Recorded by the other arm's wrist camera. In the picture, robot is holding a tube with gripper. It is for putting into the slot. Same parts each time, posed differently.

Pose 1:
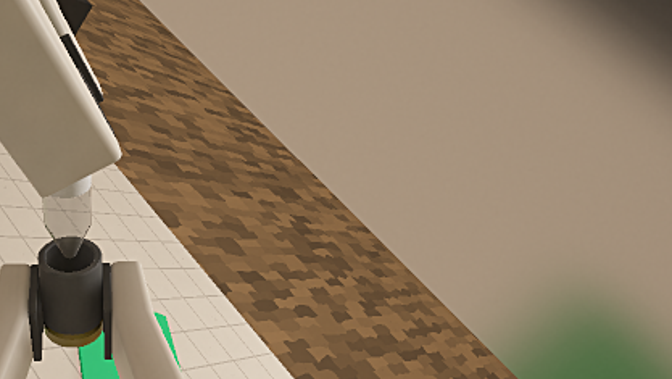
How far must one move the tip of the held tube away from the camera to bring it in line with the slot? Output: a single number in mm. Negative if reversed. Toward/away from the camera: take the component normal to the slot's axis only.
0.0
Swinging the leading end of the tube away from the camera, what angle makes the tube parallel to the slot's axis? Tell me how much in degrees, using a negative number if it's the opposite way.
0
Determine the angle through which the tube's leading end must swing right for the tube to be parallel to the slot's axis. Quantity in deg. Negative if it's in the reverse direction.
0

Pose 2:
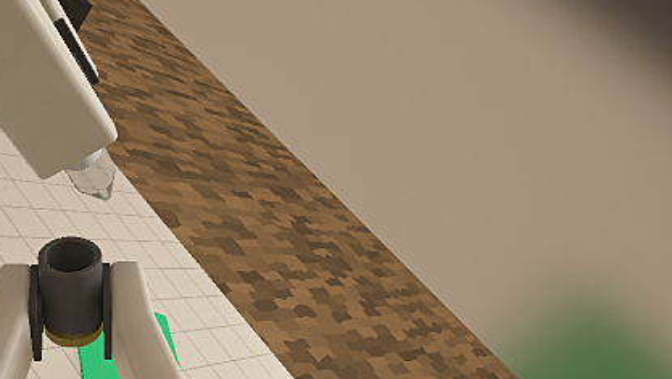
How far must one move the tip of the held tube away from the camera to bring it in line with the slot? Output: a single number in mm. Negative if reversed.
-18.3
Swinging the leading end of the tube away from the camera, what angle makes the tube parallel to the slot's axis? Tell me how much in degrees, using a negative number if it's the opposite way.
-21
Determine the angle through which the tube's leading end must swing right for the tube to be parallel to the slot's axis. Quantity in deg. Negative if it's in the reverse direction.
-18

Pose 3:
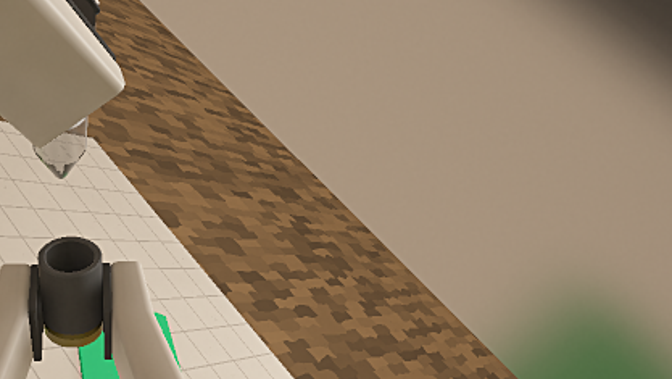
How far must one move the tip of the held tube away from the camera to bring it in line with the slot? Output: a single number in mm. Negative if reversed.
2.3
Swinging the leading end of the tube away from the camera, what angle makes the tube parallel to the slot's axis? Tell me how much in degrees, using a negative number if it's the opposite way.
-20
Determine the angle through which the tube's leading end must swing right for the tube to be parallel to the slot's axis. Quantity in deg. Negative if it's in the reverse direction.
1

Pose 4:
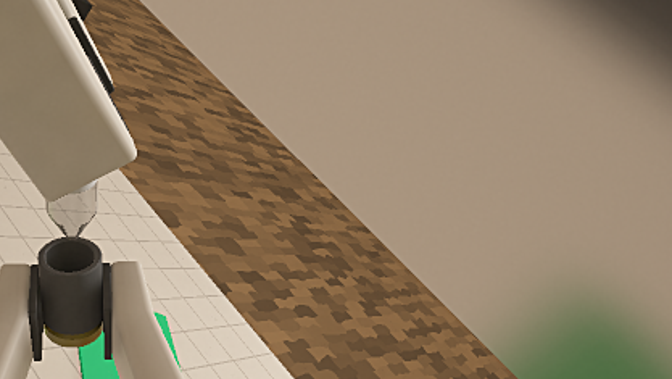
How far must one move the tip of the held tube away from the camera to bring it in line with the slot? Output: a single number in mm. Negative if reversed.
4.2
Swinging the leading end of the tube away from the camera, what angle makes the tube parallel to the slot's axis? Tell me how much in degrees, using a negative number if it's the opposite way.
-14
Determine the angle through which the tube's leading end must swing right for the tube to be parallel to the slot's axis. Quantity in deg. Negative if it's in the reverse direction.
1

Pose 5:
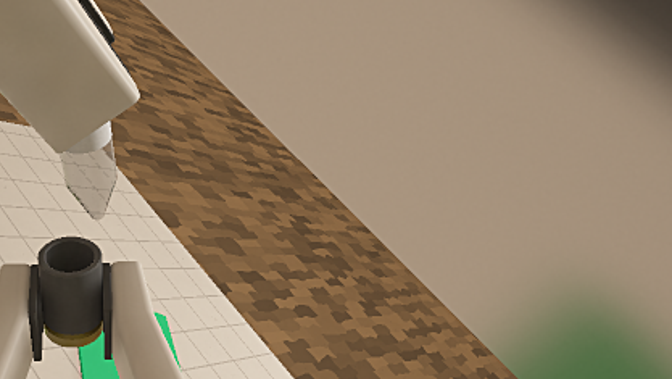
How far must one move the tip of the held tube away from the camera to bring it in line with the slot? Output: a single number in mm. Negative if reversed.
4.4
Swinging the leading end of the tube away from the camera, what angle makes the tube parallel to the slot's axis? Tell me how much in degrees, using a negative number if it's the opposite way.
-2
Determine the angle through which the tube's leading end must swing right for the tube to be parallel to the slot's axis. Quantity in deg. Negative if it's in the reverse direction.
-7

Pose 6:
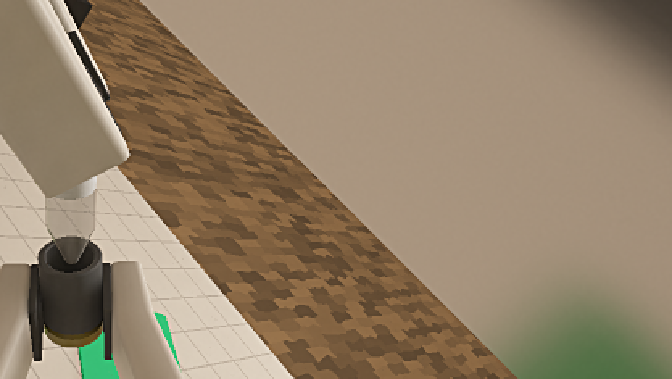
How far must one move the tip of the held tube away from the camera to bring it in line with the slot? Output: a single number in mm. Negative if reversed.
4.3
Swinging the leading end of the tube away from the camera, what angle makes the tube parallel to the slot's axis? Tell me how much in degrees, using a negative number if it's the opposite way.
2
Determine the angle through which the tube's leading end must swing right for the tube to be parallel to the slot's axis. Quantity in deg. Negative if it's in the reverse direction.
1

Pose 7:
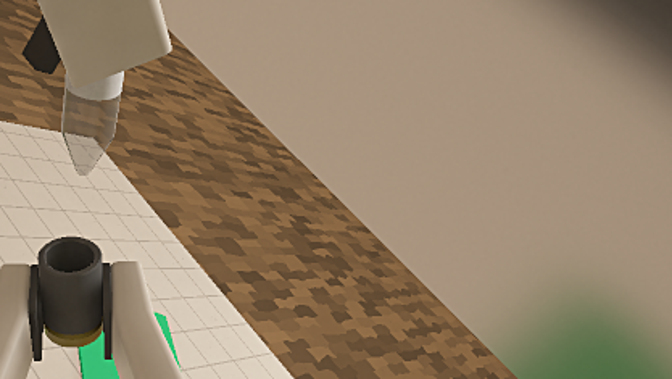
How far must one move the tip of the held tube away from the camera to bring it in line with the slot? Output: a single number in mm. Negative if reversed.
2.0
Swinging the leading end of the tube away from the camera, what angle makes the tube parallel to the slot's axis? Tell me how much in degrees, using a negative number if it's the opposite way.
-1
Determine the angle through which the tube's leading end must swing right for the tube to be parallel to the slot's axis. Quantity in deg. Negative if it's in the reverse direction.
8

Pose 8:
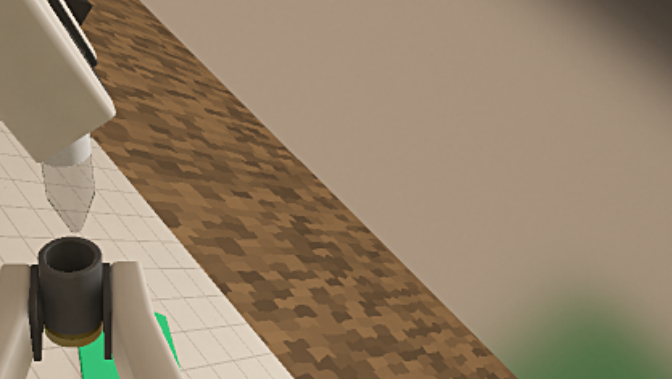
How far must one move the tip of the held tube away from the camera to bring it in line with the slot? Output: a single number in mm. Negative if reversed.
-0.3
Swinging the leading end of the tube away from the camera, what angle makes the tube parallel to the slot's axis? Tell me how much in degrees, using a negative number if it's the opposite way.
1
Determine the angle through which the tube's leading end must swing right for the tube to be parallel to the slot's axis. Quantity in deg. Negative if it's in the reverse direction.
-4
